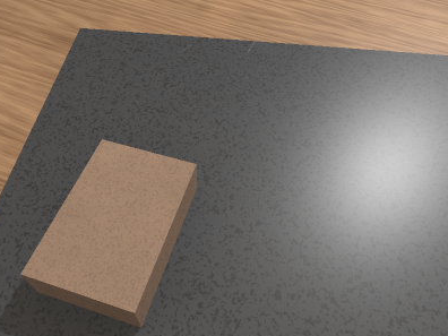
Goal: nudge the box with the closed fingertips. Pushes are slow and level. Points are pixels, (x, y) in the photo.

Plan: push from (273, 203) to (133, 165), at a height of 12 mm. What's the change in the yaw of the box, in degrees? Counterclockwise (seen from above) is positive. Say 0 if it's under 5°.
44
